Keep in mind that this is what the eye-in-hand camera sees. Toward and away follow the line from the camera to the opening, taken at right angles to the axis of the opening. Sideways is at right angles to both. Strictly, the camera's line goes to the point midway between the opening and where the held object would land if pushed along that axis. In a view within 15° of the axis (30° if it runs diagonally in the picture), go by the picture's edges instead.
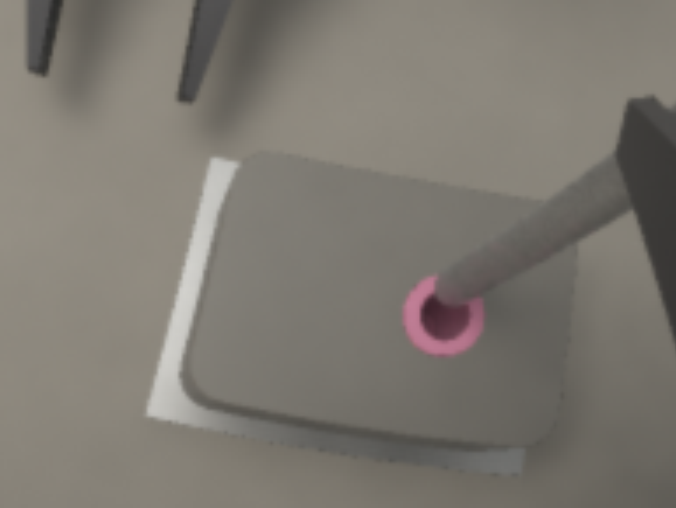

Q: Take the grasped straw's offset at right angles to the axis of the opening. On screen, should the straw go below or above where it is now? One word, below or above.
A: below
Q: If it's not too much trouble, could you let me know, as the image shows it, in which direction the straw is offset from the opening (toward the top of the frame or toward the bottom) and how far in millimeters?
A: Toward the top of the frame, 5 mm
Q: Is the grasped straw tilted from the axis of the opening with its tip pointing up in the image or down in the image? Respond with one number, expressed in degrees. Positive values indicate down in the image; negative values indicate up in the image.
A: 0
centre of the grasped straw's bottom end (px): (453, 286)
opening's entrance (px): (445, 315)
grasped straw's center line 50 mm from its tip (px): (532, 239)
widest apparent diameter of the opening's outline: 52 px
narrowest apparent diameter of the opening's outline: 51 px
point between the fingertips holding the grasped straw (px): (674, 116)
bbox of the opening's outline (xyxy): [419, 289, 470, 341]
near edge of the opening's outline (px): (422, 327)
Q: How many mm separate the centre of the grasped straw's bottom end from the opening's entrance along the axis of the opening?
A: Hard to tell at this size: roughly 0 to 18 mm. A closer look would settle it.
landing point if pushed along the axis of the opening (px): (442, 293)
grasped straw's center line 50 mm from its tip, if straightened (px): (532, 239)
